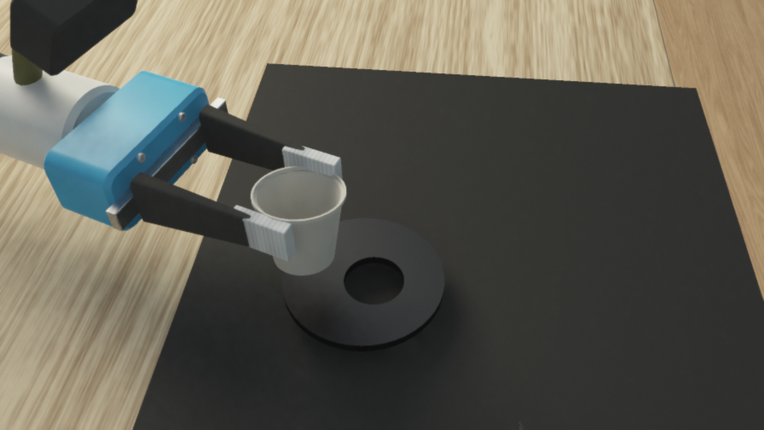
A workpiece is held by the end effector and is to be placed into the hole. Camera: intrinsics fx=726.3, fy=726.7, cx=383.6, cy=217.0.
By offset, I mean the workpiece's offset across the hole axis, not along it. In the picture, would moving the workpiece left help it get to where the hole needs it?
No
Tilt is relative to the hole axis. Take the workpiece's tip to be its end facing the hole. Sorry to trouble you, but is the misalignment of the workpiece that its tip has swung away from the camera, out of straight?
No
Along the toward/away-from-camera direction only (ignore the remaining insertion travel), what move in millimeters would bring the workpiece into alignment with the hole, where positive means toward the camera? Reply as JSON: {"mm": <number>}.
{"mm": -2.3}
